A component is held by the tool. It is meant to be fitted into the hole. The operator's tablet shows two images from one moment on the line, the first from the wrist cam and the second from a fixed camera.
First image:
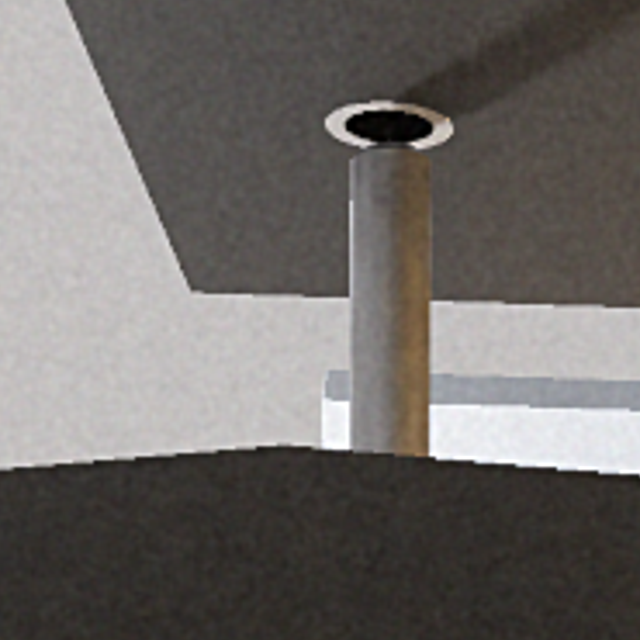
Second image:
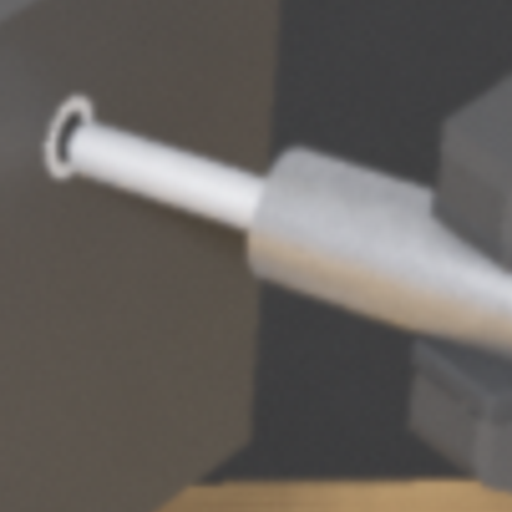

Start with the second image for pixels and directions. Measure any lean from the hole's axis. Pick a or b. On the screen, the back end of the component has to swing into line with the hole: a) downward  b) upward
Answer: b
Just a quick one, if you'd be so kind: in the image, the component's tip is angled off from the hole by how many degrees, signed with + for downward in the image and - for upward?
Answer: -1.5°
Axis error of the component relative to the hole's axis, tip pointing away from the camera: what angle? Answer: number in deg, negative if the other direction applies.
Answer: -1.5
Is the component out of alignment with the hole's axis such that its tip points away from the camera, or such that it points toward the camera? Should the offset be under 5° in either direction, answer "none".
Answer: none
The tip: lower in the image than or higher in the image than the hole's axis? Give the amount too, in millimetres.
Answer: lower, 0.4 mm
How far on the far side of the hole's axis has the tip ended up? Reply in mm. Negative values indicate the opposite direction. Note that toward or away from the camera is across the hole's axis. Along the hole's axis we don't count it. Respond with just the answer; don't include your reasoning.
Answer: -0.5
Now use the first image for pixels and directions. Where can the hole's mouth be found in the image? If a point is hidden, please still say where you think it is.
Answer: (389, 126)
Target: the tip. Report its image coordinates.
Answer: (390, 151)
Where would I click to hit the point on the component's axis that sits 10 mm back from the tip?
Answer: (390, 346)
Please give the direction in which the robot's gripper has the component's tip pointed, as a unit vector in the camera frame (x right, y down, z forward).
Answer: [0.00, -0.99, 0.13]
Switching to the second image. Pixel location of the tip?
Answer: (77, 144)
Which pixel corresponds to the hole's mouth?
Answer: (69, 137)
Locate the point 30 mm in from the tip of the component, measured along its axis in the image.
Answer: (420, 259)
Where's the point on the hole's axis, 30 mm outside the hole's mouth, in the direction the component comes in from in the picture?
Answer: (411, 240)
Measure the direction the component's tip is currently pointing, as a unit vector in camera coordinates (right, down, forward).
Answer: [-0.89, -0.31, 0.32]
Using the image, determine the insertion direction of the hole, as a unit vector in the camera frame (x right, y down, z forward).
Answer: [-0.89, -0.28, 0.35]
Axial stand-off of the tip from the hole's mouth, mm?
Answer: 1.1 mm
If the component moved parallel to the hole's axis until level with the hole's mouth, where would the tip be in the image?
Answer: (65, 141)
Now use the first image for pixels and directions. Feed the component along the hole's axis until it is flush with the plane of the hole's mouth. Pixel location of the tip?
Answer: (391, 131)
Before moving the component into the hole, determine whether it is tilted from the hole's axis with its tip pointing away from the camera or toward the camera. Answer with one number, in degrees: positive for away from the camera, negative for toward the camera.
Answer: 0.7
